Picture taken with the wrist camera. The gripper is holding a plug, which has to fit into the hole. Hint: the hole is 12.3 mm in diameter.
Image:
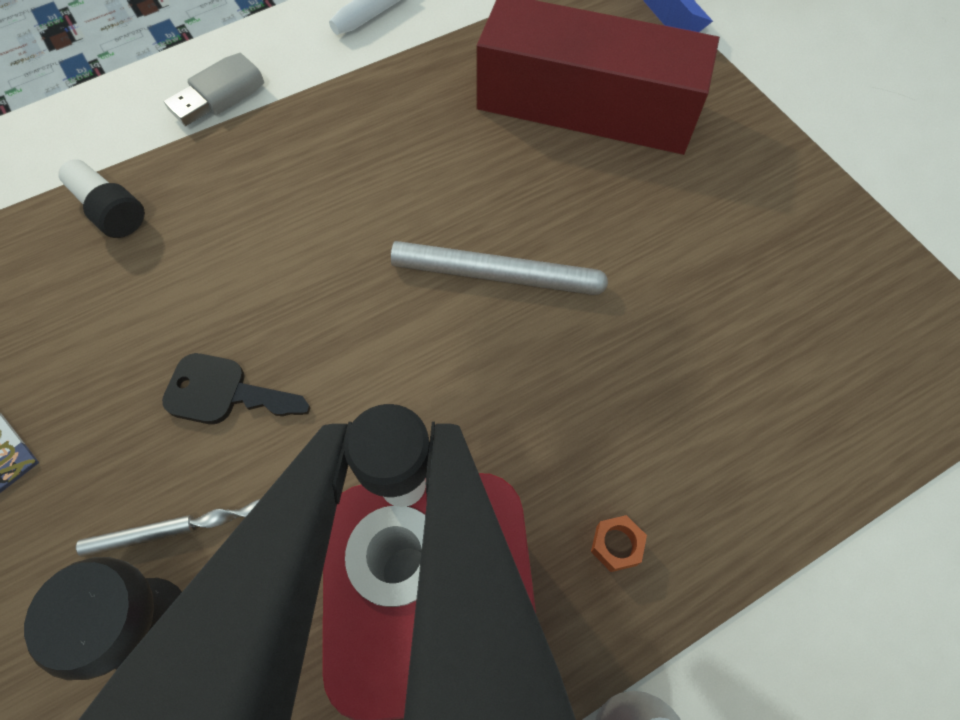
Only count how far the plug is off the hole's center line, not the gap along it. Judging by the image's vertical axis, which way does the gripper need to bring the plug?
Down
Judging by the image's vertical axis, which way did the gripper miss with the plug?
Up
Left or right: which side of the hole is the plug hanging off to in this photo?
right
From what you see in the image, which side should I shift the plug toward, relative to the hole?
The left
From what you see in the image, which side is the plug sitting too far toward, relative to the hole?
The right
